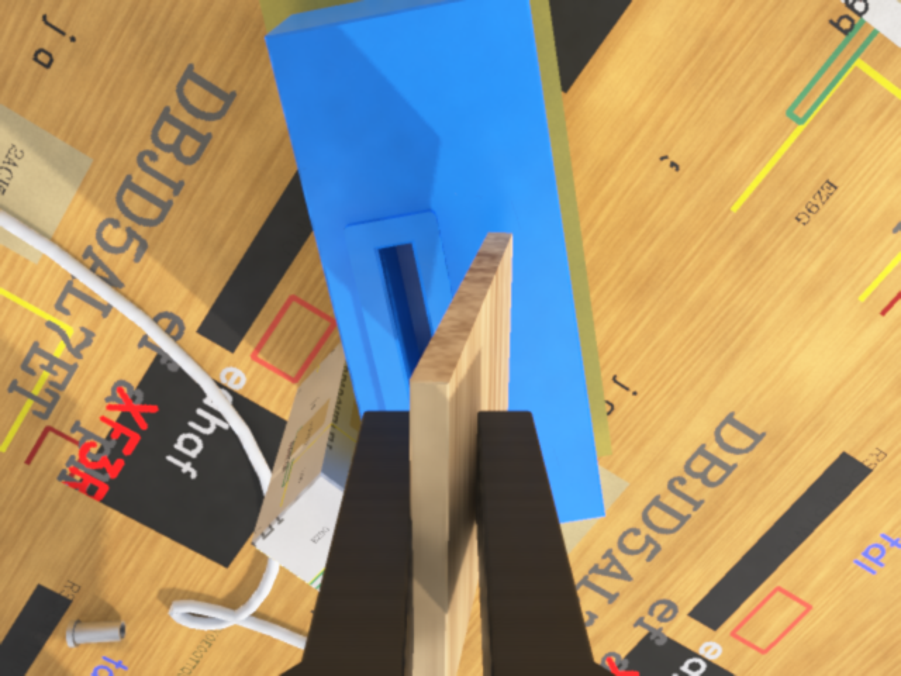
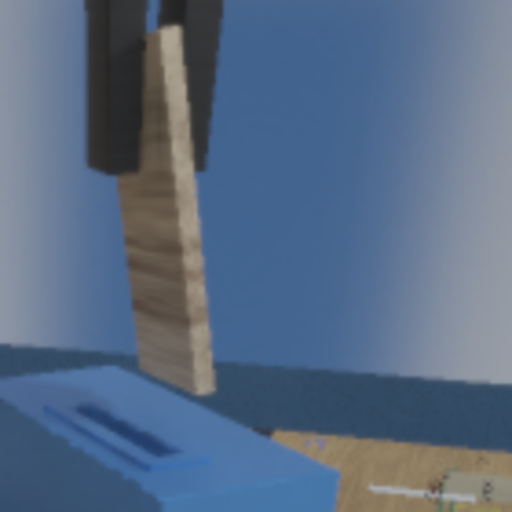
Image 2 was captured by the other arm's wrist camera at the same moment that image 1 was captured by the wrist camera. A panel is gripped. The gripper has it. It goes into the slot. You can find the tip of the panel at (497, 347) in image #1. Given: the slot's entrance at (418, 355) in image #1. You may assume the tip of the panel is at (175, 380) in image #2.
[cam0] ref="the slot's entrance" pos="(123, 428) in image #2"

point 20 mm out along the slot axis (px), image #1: (415, 407)
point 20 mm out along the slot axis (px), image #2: (127, 339)
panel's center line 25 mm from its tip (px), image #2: (162, 268)
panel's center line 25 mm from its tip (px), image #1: (480, 401)
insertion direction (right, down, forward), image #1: [0.00, -0.40, 0.92]
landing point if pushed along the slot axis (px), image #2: (172, 417)

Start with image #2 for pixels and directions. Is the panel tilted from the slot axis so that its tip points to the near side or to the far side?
near side

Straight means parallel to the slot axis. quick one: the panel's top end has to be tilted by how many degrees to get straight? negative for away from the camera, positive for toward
+2°

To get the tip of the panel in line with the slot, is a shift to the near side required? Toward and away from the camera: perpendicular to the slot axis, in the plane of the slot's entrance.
yes
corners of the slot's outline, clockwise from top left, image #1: (377, 249), (411, 243), (456, 452), (424, 458)
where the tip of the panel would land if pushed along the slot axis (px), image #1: (495, 327)
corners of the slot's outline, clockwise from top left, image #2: (70, 406), (93, 404), (182, 452), (157, 455)

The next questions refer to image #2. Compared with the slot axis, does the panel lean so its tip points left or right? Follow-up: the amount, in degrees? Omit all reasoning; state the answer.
10° right

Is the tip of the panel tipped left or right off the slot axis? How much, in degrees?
10° right

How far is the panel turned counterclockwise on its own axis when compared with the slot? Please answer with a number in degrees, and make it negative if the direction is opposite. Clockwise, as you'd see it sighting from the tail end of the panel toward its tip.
-11

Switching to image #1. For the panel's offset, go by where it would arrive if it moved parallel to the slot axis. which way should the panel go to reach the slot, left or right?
left

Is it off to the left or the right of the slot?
right
